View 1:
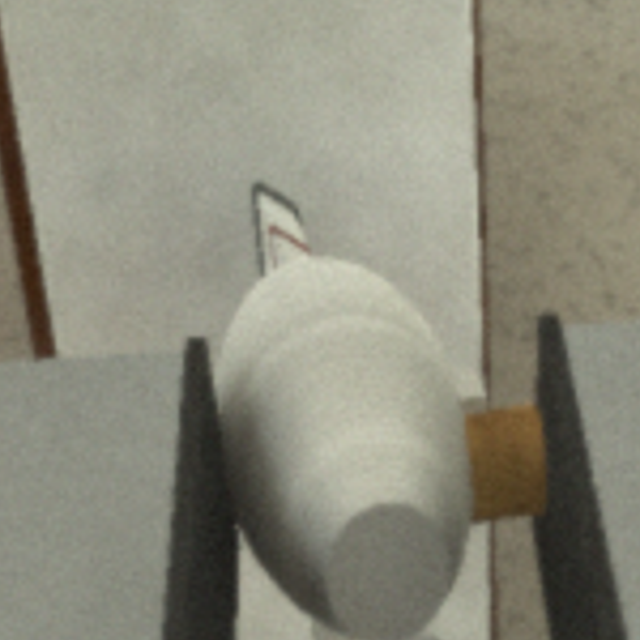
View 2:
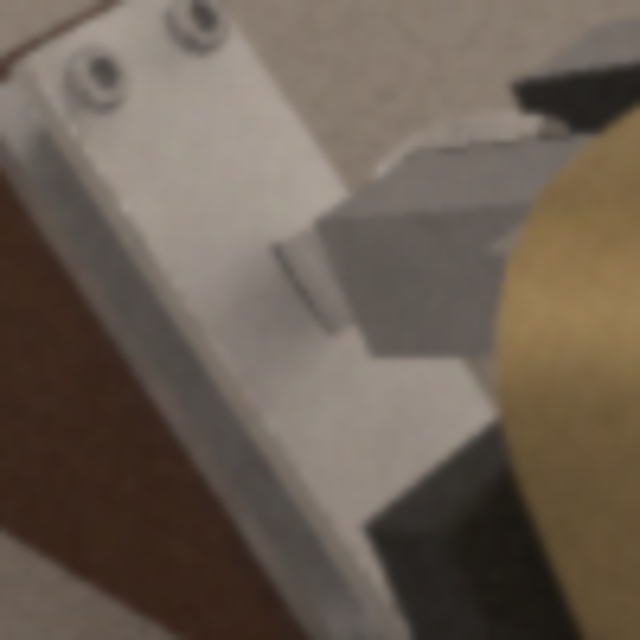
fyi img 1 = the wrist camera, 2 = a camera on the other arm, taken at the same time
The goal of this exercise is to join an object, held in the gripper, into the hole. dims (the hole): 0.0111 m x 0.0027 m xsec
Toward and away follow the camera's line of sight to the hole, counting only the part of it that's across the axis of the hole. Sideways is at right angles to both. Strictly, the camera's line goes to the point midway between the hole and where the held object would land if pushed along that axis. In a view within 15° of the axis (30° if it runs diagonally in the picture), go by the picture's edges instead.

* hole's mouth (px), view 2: (308, 286)
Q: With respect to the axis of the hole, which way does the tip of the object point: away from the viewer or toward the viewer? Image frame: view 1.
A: toward
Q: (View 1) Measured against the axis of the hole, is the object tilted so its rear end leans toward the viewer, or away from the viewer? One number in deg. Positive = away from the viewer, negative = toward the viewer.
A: 2
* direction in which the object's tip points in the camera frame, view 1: [-0.18, -0.48, 0.86]
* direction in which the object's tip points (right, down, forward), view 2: [-0.52, 0.36, 0.77]
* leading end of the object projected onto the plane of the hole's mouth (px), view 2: (308, 286)
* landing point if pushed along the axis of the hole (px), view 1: (282, 271)
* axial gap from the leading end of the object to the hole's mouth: 0.3 mm
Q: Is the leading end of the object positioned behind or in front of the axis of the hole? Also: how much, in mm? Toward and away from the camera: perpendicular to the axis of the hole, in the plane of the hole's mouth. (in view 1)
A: 0.1 mm behind
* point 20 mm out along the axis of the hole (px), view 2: (437, 211)
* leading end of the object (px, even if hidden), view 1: (282, 272)
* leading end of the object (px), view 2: (310, 285)
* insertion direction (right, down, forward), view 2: [-0.48, 0.38, 0.79]
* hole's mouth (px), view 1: (282, 270)
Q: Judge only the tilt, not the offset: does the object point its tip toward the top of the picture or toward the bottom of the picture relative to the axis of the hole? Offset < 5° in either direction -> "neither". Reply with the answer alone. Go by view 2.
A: neither
